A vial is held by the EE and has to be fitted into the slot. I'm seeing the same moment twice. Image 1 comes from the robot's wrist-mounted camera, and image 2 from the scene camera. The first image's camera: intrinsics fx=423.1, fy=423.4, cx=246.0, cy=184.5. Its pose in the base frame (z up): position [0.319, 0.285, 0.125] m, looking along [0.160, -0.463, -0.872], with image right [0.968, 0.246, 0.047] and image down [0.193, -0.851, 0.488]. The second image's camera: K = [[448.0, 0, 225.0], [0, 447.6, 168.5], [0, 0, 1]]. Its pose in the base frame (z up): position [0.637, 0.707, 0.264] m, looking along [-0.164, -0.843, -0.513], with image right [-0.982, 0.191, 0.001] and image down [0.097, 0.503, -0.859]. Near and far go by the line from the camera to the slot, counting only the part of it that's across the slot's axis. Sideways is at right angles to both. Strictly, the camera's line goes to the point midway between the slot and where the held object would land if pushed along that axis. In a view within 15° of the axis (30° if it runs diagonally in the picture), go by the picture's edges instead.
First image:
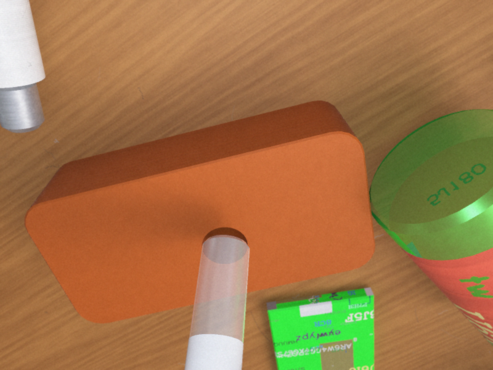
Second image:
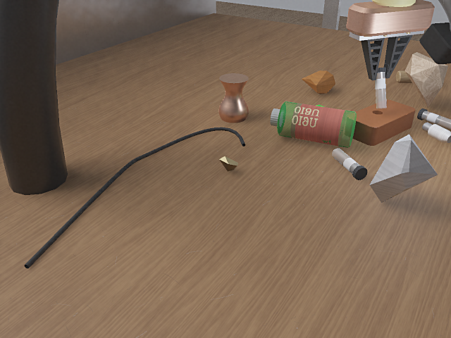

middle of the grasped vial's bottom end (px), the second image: (381, 108)
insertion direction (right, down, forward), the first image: [-0.05, -0.49, 0.87]
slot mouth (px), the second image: (377, 112)
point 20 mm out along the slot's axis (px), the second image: (380, 98)
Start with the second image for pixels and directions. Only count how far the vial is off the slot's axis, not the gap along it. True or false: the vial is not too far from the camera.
True
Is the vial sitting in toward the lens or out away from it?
in
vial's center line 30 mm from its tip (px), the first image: (213, 363)
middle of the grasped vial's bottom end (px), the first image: (226, 245)
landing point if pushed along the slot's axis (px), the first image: (226, 228)
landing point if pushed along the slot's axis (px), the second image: (380, 114)
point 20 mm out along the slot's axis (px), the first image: (225, 295)
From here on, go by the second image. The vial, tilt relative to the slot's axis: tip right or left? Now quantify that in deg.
right, 13°
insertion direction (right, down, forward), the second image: [0.00, 0.86, 0.51]
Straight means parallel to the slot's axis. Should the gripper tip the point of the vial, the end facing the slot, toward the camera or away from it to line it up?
Away from it
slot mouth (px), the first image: (224, 246)
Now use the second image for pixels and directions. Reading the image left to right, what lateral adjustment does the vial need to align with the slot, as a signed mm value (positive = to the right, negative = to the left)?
-4.1 mm
